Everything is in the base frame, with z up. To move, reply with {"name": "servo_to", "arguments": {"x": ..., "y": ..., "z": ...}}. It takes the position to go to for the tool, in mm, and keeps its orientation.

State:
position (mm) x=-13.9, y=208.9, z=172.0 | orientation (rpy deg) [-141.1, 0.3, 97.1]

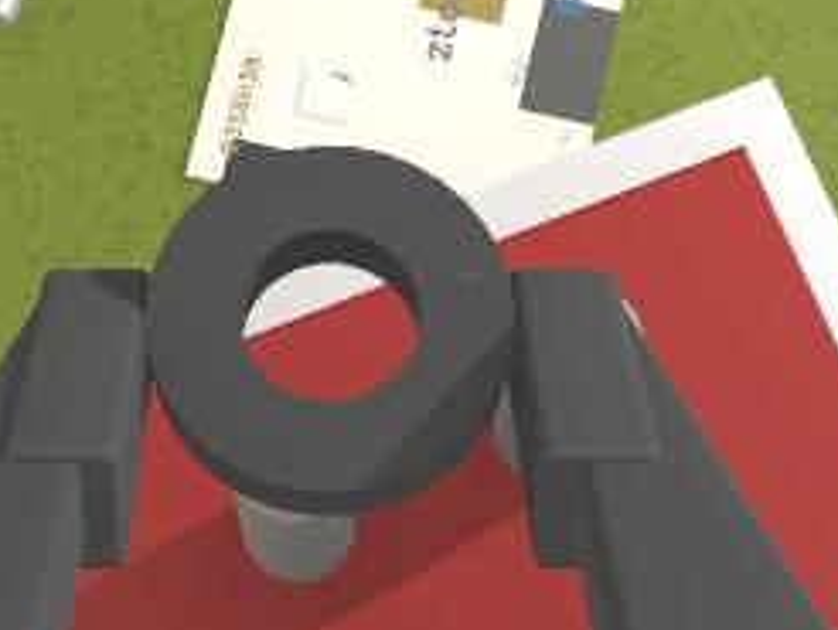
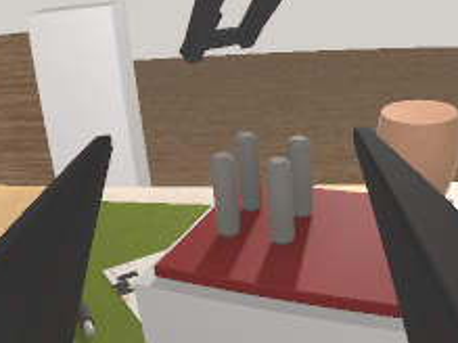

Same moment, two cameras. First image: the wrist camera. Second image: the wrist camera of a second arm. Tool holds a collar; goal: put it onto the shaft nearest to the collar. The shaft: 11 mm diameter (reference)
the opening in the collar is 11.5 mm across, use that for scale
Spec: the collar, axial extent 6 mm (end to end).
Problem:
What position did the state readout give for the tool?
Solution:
x=-13.9, y=208.9, z=172.0

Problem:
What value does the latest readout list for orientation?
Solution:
[-141.1, 0.3, 97.1]
